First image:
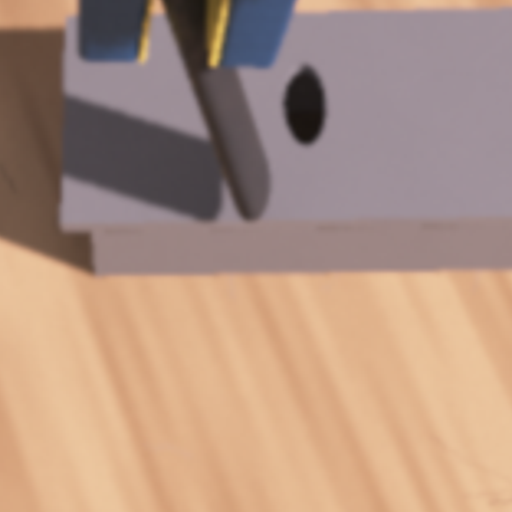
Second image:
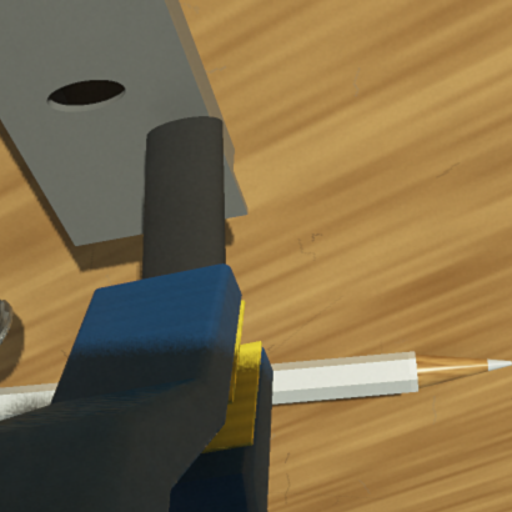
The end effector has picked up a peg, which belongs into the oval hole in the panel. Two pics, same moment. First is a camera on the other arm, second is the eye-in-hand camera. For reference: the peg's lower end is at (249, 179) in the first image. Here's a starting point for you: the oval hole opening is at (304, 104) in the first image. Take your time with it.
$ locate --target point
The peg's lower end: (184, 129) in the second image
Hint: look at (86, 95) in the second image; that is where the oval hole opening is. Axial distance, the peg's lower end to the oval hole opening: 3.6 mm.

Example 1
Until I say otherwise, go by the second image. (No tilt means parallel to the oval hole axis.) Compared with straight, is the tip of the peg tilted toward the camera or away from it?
The tip is tilted 10° toward the camera.
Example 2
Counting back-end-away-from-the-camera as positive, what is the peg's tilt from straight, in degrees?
10 degrees
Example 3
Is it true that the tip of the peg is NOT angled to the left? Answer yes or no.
no
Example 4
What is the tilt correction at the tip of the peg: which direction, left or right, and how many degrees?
Right, 6°
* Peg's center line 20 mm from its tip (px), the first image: (215, 81)
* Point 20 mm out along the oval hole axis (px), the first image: (308, 2)
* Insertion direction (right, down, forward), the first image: [0.05, 0.62, 0.78]
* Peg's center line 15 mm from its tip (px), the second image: (184, 206)
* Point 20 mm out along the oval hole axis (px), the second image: (65, 179)
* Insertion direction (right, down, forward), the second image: [-0.03, -0.74, 0.67]
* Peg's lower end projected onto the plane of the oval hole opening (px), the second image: (186, 115)
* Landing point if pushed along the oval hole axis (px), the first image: (249, 196)
